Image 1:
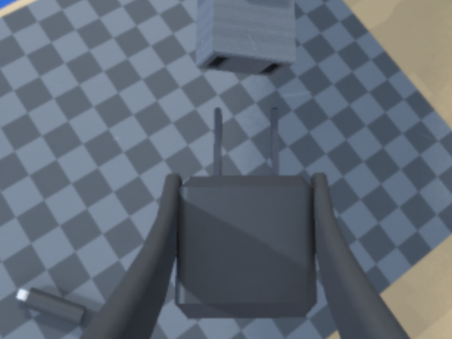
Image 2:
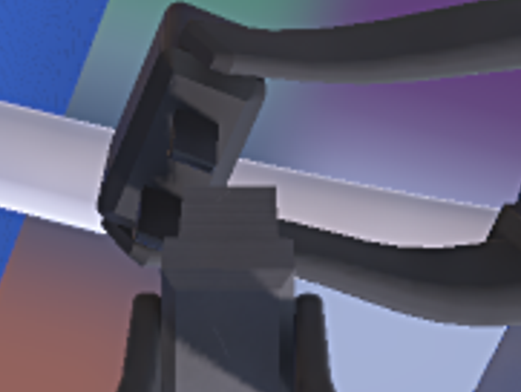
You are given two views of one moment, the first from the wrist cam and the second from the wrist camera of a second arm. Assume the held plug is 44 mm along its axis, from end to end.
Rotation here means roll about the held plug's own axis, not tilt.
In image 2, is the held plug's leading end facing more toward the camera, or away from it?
Toward
